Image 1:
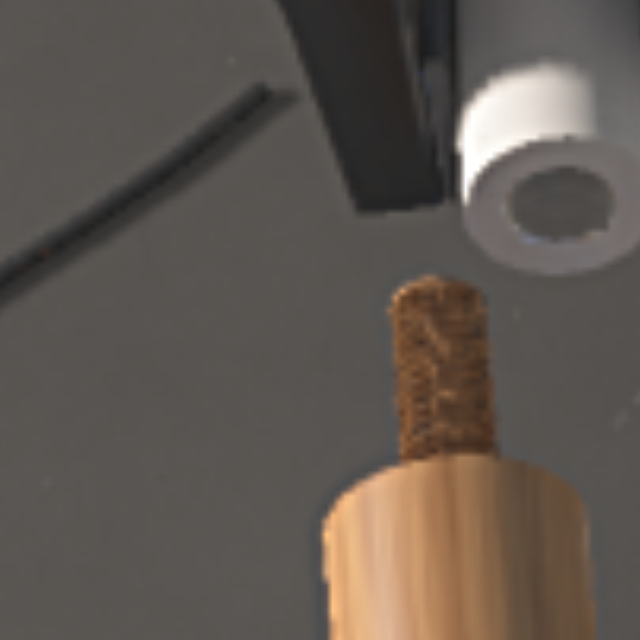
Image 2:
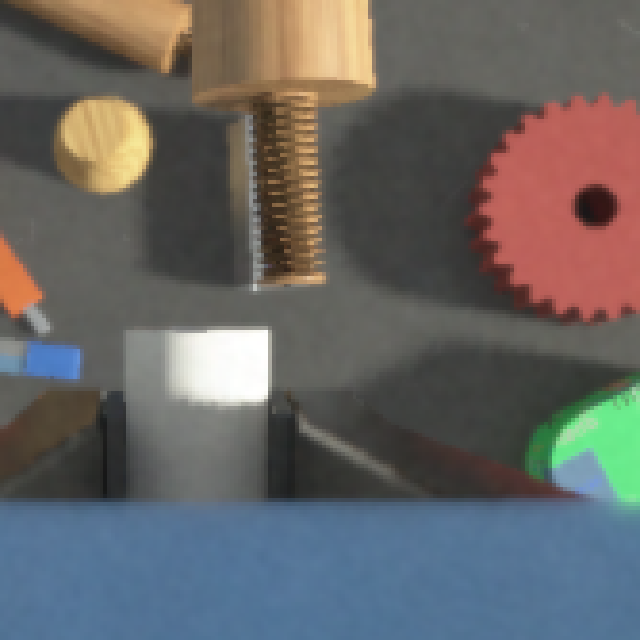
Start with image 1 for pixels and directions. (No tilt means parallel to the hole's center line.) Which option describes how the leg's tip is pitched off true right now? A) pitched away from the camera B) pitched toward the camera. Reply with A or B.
B
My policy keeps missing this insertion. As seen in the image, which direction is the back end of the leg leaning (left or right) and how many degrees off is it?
Right, 2.3 degrees
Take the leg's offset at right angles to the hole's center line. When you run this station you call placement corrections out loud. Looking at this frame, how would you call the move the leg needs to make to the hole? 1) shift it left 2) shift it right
2
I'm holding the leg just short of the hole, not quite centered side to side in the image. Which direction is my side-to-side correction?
Rightward.
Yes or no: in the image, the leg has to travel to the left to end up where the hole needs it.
No
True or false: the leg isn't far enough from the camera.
False
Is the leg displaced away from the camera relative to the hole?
Yes
